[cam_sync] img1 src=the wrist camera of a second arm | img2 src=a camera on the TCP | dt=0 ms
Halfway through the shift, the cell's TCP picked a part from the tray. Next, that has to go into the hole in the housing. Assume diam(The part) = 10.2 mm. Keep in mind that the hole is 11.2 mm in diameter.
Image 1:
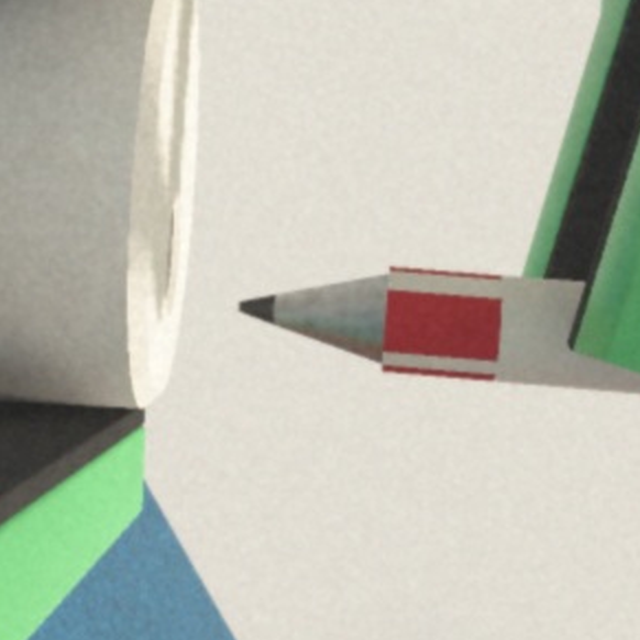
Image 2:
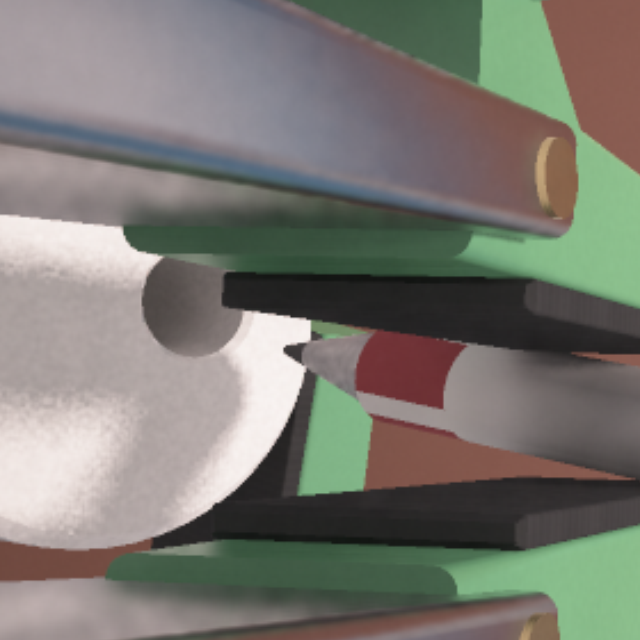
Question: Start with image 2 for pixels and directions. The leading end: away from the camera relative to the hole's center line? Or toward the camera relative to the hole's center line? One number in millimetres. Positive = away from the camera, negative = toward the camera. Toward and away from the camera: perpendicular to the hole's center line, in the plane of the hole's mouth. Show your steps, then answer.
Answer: Image 2: leading end at (287, 349), hole at (200, 302)
Image 1: leading end at (239, 306), hole at (173, 253)
Let g be the gap along the axis, d the offset away from image 2's camera, and s the offset downward in image 2
s ≈ 4.2 mm
In image 2 it looks 7.8 mm out along the axis: 0.62 g + 0.79 d - 0.02 s = 7.8
In image 1 it looks 6.6 mm out along the axis: 1.0 g - 0.09 s = 6.6
Solving: g = 7.0 mm, d = 4.5 mm
Answer: 4.5
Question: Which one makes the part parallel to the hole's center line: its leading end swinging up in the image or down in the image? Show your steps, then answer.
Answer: Leading end at (287, 349)
30 mm back along its center line: (524, 399)
If it were straight, that would be at (524, 368)
The difference has a component of 31.2 px down in the image
At about 10.51 px/mm, that's 31.2 / 10.51 = 3.0 mm
Its rear end leans asin(3.0 / 30) = 6° that way, so its leading end points up in the image
Answer: Down
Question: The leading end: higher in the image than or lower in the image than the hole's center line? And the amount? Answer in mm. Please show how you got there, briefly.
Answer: Leading end at (287, 349), hole at (200, 302)
Gap along the axis ≈ 7.0 mm
Pushed straight in, it lands at (237, 346)
Its miss has a component of 40.8 px down in the image
Scale that way ≈ 9.65 px/mm
Offset = 40.8 / 9.65 = 4.2 mm
Answer: Lower, 4.2 mm
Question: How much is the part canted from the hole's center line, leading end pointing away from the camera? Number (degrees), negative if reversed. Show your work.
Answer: Leading end at (287, 349)
30 mm back along its center line: (524, 399)
If it were straight, that would be at (524, 368)
The difference has a component of 3.5 px away from the camera
At about 7.11 px/mm, that's 3.5 / 7.11 = 0.5 mm
Its rear end leans asin(0.5 / 30) = 1° that way, so its leading end points toward the camera
Answer: -1
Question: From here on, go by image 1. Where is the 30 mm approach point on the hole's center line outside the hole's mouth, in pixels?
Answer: (468, 271)
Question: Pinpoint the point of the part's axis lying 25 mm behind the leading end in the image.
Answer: (496, 328)
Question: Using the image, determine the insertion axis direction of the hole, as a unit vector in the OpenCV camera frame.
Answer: [-1.00, -0.06, -0.05]
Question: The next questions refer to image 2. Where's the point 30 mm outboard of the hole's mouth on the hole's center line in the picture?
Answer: (432, 316)
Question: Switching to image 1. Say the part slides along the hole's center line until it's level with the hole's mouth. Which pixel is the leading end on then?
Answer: (166, 302)
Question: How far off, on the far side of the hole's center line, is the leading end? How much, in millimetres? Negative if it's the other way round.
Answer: -3.9
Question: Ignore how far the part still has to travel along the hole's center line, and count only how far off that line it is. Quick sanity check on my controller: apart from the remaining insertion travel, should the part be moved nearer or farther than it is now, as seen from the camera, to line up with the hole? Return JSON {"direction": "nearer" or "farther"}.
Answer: {"direction": "farther"}
